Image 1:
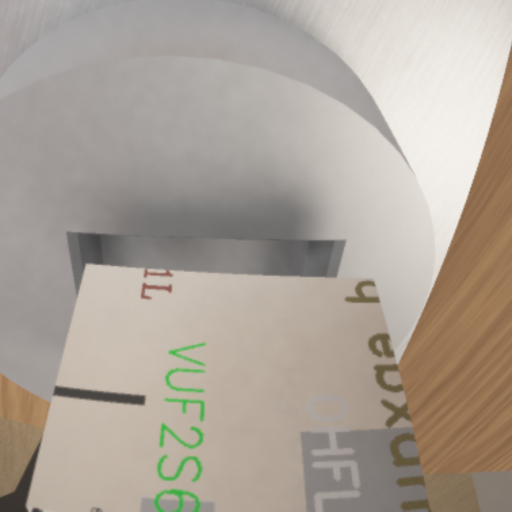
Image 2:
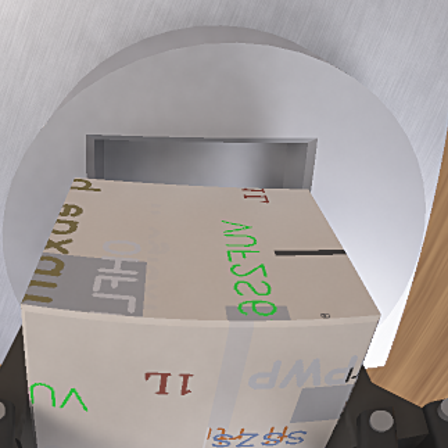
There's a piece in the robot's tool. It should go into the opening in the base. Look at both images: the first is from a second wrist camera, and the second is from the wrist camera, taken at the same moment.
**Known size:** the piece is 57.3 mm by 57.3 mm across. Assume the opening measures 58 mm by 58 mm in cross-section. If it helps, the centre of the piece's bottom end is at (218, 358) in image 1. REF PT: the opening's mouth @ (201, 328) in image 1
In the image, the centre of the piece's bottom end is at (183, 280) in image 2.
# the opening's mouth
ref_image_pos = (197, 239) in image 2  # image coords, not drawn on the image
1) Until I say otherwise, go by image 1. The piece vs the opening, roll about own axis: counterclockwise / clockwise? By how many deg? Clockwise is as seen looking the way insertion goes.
2° clockwise
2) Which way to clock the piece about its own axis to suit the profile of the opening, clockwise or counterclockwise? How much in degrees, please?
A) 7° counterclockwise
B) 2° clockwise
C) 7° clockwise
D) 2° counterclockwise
D
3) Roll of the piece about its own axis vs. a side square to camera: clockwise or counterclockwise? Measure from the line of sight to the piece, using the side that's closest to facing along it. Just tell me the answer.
clockwise
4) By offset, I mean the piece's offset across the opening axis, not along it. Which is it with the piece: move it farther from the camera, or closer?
Move it farther from the camera, 5.0 mm.
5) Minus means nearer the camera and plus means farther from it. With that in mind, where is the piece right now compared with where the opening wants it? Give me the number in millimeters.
-5.0 mm
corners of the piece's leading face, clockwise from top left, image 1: (90, 264), (368, 278), (310, 419), (104, 409)
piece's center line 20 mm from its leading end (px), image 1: (218, 433)
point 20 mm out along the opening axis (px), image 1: (199, 394)
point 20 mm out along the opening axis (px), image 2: (201, 280)
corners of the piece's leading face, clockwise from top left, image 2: (78, 179), (304, 190), (267, 355), (77, 346)
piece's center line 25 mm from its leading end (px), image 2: (185, 342)
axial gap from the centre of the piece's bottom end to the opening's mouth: 13.0 mm
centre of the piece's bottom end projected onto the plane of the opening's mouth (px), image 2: (181, 254)
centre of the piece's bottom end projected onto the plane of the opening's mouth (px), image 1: (219, 316)
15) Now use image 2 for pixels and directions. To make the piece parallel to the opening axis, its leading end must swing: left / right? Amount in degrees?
0°
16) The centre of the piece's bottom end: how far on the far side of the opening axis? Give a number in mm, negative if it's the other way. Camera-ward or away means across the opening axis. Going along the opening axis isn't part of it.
4.7
